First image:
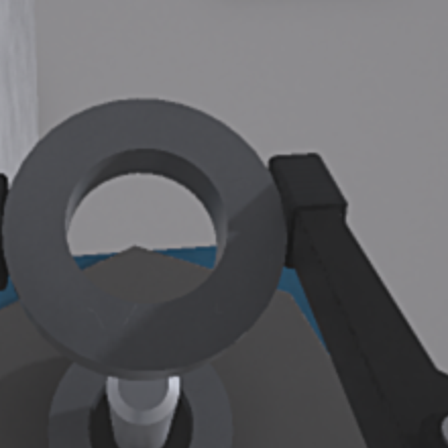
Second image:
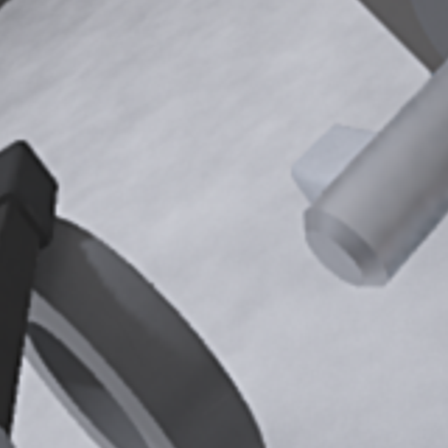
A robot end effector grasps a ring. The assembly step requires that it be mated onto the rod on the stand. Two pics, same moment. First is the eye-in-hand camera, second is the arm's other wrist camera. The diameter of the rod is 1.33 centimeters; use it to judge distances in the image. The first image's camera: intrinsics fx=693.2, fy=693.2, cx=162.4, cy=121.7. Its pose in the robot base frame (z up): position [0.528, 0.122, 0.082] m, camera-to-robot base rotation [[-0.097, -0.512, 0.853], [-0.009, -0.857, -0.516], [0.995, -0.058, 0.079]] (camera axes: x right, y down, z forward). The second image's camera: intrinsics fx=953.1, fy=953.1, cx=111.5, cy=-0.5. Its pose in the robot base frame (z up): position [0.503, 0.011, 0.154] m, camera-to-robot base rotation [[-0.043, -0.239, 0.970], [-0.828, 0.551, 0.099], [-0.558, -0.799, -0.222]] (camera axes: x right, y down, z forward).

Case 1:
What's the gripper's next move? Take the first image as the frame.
Swing the ring's back end 4° left and 4° up in the image, pivoting on its leading end. Move the ring 18.0 mm down in the image. Then push it straight on.
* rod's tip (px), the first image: (143, 383)
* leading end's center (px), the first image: (142, 242)
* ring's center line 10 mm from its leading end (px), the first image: (147, 222)
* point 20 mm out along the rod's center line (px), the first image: (145, 356)
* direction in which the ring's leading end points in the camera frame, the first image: [-0.10, 0.46, 0.88]
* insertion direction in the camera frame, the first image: [-0.04, 0.53, 0.85]
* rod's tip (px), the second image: (333, 258)
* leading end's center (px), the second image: (142, 340)
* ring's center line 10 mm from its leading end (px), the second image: (88, 394)
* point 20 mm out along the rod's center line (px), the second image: (227, 375)
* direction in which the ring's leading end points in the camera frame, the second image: [0.71, -0.55, 0.43]
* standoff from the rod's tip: 22.3 mm
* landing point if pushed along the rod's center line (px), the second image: (251, 227)
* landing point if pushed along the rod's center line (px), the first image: (141, 286)
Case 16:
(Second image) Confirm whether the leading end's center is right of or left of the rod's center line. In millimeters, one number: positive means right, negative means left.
-10.4
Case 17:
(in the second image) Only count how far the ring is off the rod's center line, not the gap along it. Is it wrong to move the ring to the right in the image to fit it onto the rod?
No
